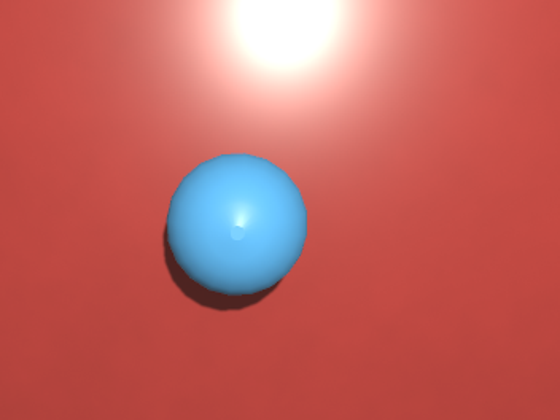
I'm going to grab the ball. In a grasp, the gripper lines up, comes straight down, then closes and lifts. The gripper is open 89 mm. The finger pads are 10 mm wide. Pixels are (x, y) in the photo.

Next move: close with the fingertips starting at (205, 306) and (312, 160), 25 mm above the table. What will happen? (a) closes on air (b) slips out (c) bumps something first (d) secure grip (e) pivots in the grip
d
